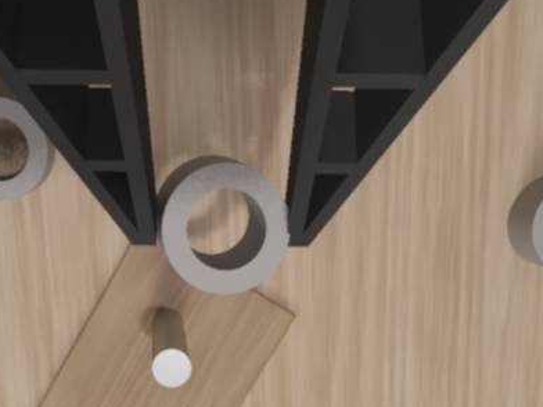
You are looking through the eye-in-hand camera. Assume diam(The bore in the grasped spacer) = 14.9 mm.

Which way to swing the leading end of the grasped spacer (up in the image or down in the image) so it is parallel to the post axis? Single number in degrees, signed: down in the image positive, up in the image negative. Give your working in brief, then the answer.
Leading end at [212, 216]
10 mm back along its center line: [219, 223]
If it were straight, that would be at [215, 220]
The difference has a component of 3.4 px down in the image
At about 5.35 px/mm, that's 3.4 / 5.35 = 0.6 mm
Its tail end leans asin(0.6 / 10) = 3° that way, so its leading end points up in the image
Final answer: 3
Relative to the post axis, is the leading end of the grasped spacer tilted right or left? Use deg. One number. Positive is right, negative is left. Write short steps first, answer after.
Leading end at [212, 216]
10 mm back along its center line: [219, 223]
If it were straight, that would be at [215, 220]
The difference has a component of 4.5 px right
At about 5.21 px/mm, that's 4.5 / 5.21 = 0.9 mm
Its tail end leans asin(0.9 / 10) = 5° that way, so its leading end points left
Final answer: -5
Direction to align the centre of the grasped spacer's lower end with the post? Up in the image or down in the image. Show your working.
Leading end at [212, 216], post at [171, 368]
Gap along the axis ≈ 6.1 mm
Pushed straight on, it lands at [210, 214]
Its miss has a component of 153.1 px up in the image
Scale that way ≈ 4.7 px/mm
Offset = 153.1 / 4.7 = 32.6 mm
Final answer: down
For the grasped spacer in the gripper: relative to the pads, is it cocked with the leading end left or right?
left
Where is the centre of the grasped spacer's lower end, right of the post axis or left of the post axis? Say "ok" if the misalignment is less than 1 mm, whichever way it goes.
right
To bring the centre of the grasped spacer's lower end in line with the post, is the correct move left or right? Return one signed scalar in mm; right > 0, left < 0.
-8.7
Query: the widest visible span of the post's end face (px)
38 px
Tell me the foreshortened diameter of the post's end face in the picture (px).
37 px
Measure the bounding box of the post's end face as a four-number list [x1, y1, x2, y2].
[152, 349, 190, 386]
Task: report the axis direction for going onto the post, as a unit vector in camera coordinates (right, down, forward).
[-0.09, -0.31, 0.95]
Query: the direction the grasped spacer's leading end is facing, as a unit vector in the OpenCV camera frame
[-0.17, -0.36, 0.92]
